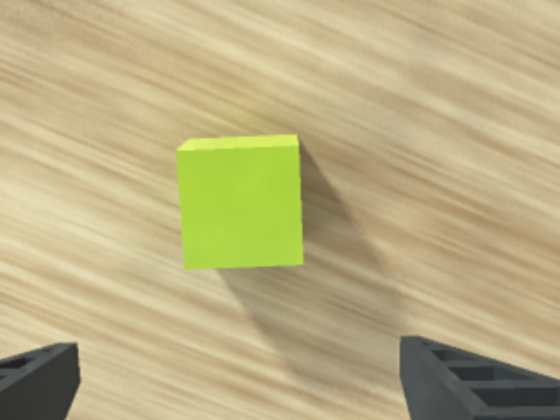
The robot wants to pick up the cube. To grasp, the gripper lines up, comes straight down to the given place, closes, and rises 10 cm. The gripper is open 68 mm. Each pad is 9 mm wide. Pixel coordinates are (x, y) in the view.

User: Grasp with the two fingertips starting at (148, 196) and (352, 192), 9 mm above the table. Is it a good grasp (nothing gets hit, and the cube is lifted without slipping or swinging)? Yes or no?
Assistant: Yes
